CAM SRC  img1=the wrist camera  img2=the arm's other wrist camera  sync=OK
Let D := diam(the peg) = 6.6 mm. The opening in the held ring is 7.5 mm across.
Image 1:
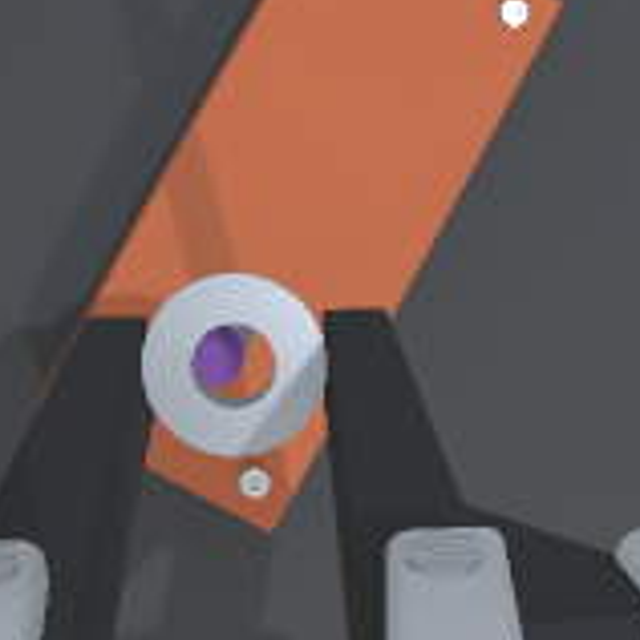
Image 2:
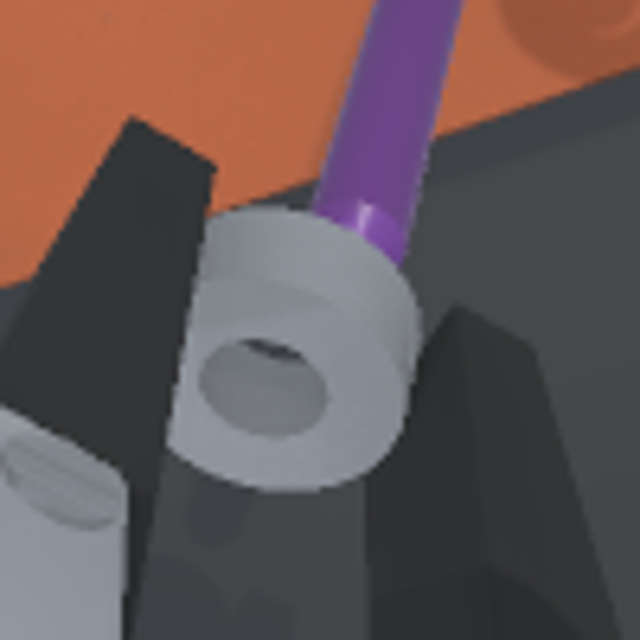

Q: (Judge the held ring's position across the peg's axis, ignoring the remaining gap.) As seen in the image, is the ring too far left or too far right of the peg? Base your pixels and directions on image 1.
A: Too far right
